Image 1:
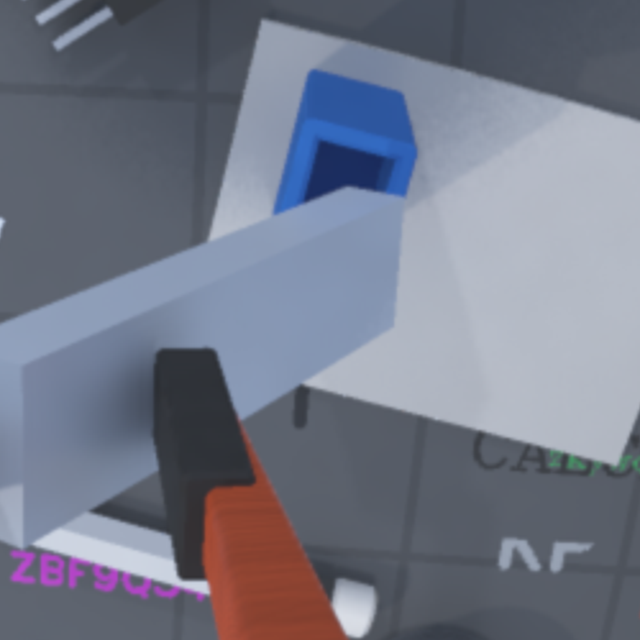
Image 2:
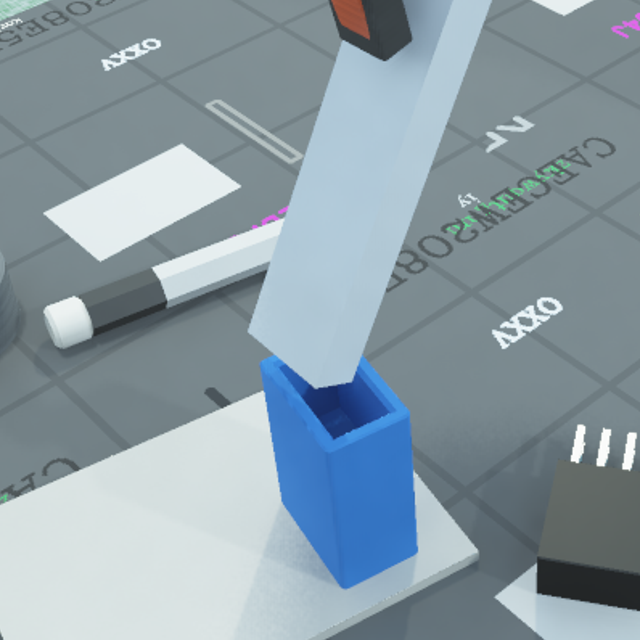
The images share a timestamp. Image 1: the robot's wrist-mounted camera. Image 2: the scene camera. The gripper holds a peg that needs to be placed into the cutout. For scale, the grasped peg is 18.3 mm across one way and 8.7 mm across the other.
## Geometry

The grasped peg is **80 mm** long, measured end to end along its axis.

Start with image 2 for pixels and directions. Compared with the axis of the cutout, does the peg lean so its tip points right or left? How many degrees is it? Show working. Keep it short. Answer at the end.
Tip at [299, 356]
50 mm back along its center line: [392, 86]
If it were straight, that would be at [266, 110]
The difference has a component of 131.0 px right
At about 6.61 px/mm, that's 131.0 / 6.61 = 19.8 mm
Its rear end leans asin(19.8 / 50) = 23° that way, so its tip points left
Answer: 23° left
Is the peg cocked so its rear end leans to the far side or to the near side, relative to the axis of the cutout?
Far side
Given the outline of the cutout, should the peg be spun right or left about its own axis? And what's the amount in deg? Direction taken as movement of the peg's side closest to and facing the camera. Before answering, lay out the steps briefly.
Across its tip, its midline runs from [266, 329] to [333, 385]
Matched to the cutout, that would run from [275, 328] to [325, 386]
So it's rolled about 12° right
Answer: 12° left
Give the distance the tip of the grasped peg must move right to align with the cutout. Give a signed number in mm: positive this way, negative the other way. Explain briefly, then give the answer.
Tip at [299, 356], cutout at [333, 386]
Gap along the axis ≈ 8.7 mm
Pushed straight in, it lands at [304, 392]
Its miss has a component of 29.4 px left
Scale that way ≈ 5.72 px/mm
Offset = 29.4 / 5.72 = 5.1 mm
Answer: 5.1
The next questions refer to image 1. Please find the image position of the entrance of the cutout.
[339, 219]
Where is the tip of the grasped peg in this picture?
[371, 256]
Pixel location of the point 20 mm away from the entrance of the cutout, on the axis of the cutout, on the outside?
[339, 264]
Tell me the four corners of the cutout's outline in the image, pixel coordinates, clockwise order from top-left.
[319, 140], [396, 160], [357, 296], [283, 276]
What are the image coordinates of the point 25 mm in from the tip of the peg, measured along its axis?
[282, 301]
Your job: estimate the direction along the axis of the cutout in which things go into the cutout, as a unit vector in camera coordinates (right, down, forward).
[0.22, -0.34, 0.91]
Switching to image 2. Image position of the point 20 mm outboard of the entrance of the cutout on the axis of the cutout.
[323, 301]
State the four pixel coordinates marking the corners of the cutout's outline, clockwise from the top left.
[277, 363], [332, 340], [390, 409], [333, 436]
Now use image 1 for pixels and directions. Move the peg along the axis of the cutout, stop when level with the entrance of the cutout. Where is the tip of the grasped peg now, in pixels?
[369, 237]
